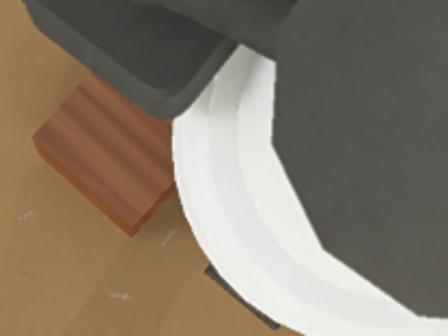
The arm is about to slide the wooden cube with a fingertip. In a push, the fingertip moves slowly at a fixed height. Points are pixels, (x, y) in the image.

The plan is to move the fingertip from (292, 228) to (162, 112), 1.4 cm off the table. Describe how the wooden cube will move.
It slides, and turns counterclockwise by about 30° (seen from above).
